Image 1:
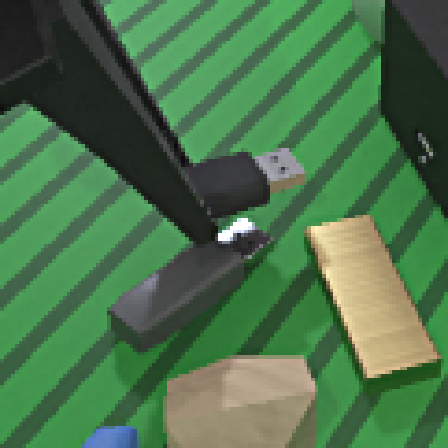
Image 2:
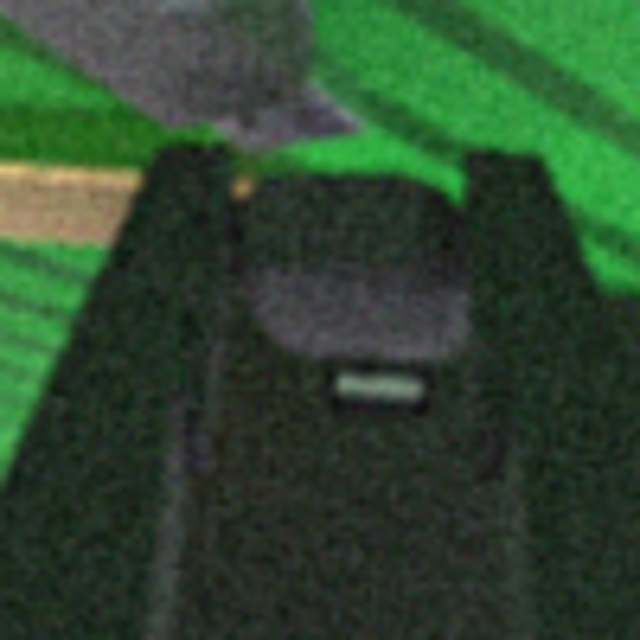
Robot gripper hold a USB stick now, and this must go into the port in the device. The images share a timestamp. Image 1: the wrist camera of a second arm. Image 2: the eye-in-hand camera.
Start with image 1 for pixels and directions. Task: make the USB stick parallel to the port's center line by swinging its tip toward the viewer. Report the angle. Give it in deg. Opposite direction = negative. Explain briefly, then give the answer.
If it were straight, the USB stick would be seen about 77° from end-on
It's seen about 68° from end-on
Its back end leans 77 - 68 = 9° toward the viewer, so its tip points away from the viewer
=> 9
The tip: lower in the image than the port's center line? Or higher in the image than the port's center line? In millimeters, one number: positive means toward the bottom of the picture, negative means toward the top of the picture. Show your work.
Tip at [296, 165], port at [423, 144]
Gap along the axis ≈ 39.4 mm
Pushed straight in, it lands at [424, 135]
Its miss has a component of 9.3 px toward the top of the picture
Scale that way ≈ 3.41 px/mm
Offset = 9.3 / 3.41 = 2.7 mm
=> -2.7
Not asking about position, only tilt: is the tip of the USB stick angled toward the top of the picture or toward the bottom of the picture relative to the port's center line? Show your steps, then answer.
Tip at [296, 165]
20 mm back along its center line: [230, 184]
If it were straight, that would be at [227, 181]
The difference has a component of 3.6 px toward the bottom of the picture
At about 3.66 px/mm, that's 3.6 / 3.66 = 1.0 mm
Its back end leans asin(1.0 / 20) = 3° that way, so its tip points toward the top of the picture
=> Up
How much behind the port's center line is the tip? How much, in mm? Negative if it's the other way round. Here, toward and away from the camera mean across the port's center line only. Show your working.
Image 1: tip at [296, 165], port at [423, 144]
Image 2: tip at [388, 330], port at [379, 392]
Let g be the gap along the axis, d the offset away from image 1's camera, and s the offset downward in image 1
s ≈ -2.7 mm
In image 1 it looks 36.1 mm out along the axis: 0.94 g + 0.34 d = 36.1
In image 2 it looks 0.2 mm across the axis (right is positive): 0.68 d - 0.74 s = 0.2
Solving: g = 39.4 mm, d = -2.6 mm
=> -2.6
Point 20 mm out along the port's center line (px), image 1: [360, 159]
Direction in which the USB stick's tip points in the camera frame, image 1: [0.86, -0.23, 0.46]
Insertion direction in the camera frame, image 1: [0.93, -0.20, 0.32]
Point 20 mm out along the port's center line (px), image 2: [384, 346]
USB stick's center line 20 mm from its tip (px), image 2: [360, 274]
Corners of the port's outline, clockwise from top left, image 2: [327, 367], [434, 374], [433, 417], [324, 410]
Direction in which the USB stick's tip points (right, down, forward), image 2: [0.18, 0.38, 0.91]
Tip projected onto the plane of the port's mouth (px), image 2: [377, 425]
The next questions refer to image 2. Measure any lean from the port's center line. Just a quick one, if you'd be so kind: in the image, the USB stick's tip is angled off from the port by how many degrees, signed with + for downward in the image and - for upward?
-3°
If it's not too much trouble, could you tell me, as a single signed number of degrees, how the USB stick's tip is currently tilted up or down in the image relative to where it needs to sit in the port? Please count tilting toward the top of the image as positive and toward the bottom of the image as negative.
+3°
